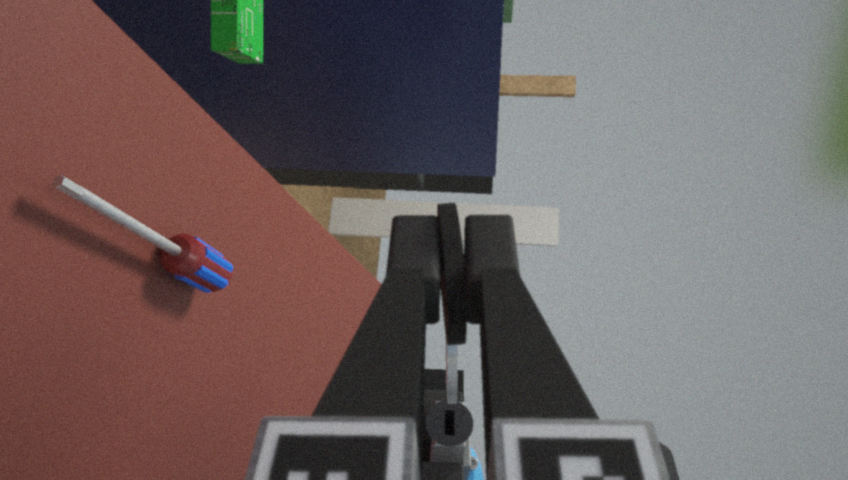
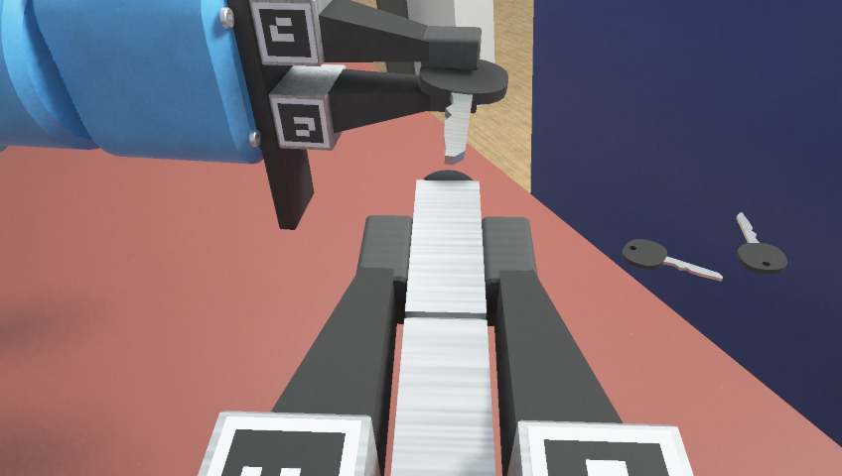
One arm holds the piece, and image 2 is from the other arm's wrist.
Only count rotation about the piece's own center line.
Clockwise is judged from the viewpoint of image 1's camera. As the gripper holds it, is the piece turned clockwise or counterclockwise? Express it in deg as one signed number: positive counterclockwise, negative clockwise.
5.1
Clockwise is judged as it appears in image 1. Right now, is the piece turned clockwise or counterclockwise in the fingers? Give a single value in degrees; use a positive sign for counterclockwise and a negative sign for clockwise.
5.1
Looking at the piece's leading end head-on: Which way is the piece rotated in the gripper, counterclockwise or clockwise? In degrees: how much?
5.1° clockwise
